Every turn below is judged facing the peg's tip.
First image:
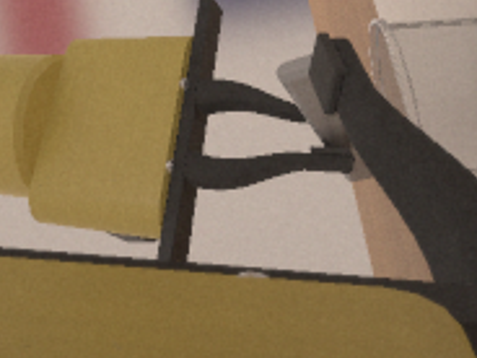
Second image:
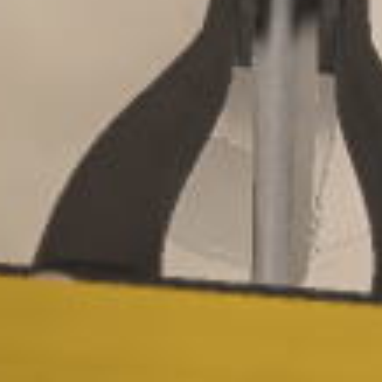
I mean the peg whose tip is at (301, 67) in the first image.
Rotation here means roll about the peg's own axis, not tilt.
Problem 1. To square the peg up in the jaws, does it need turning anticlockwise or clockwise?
clockwise

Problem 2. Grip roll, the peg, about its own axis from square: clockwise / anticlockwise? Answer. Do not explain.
anticlockwise
